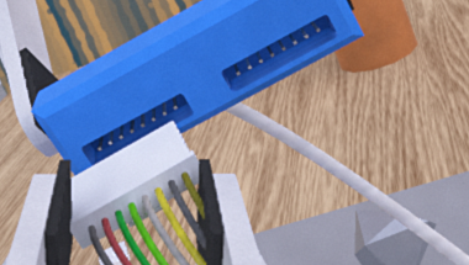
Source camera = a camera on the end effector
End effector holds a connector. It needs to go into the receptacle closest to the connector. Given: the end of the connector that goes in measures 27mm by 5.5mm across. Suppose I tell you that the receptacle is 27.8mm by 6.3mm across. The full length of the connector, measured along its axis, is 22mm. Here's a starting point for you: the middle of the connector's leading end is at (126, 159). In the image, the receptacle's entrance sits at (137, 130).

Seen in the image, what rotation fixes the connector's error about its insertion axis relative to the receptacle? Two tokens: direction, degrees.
anticlockwise 2
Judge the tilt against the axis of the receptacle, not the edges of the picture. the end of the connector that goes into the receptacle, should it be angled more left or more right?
right
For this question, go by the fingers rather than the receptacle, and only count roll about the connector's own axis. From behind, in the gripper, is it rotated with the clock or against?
against
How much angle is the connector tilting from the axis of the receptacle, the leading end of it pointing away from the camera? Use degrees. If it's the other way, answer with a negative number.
3
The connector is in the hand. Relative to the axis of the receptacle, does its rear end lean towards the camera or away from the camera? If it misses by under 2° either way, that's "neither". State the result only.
Towards
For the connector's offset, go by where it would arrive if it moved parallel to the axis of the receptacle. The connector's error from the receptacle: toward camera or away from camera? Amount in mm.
Away from camera, 2.5 mm.
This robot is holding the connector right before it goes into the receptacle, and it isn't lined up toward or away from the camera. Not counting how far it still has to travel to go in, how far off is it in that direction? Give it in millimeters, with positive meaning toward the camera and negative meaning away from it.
-2.5 mm
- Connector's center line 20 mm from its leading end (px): (137, 197)
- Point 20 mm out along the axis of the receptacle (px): (136, 168)
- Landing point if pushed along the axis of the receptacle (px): (127, 140)
